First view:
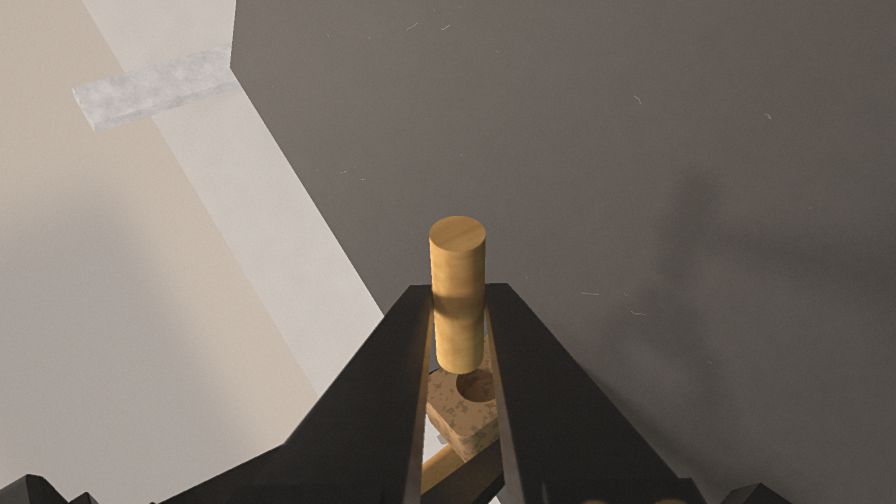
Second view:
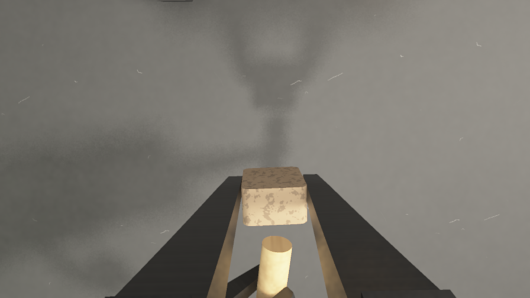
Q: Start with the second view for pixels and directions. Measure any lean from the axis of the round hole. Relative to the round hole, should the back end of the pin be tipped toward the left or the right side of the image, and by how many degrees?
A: Toward the right side, 8 degrees
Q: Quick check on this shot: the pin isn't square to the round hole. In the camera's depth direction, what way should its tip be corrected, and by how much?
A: Away from the camera, 7°
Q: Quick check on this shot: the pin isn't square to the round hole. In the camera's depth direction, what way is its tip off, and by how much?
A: Toward the camera, 7°
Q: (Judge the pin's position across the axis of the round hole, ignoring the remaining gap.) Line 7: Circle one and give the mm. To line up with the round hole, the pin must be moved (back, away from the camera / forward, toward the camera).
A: Back, away from the camera, 4.3 mm
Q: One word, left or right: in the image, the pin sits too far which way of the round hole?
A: right
